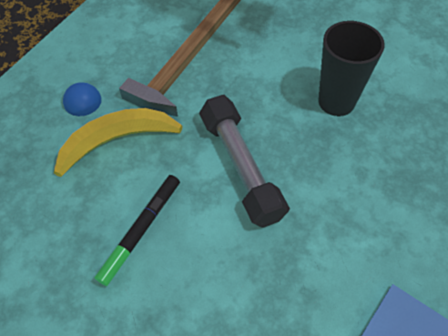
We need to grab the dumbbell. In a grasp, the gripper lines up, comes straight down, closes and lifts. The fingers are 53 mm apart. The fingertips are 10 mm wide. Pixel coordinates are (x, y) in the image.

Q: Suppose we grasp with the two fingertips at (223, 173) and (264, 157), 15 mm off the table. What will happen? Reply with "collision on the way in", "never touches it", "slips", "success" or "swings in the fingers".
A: success
